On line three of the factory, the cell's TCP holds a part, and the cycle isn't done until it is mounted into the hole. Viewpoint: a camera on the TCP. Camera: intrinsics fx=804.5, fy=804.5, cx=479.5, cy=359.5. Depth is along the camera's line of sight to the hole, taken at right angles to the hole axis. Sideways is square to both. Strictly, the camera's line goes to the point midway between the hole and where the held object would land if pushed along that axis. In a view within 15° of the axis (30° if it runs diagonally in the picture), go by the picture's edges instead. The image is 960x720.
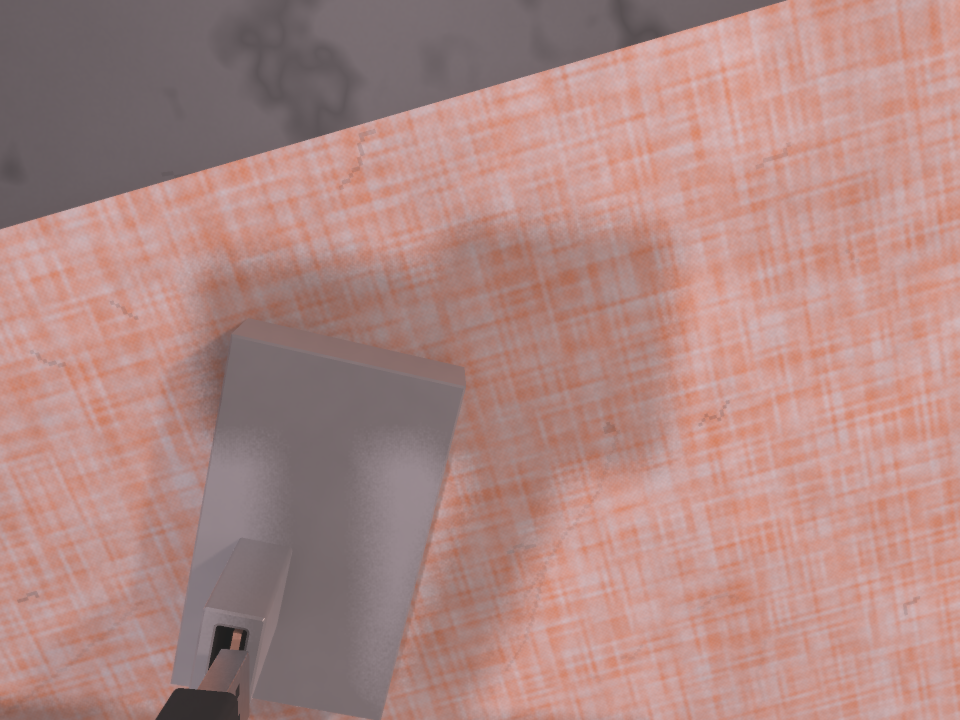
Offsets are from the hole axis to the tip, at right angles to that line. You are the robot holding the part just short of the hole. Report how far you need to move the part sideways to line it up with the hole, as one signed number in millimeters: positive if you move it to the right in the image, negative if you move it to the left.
-3 mm
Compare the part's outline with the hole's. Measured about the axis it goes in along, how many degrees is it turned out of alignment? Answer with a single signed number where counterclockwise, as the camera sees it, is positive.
+10 degrees
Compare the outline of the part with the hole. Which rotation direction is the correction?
Clockwise
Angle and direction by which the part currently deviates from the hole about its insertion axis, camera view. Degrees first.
10° counterclockwise
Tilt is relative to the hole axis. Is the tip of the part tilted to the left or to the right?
The tip is tilted to the right.
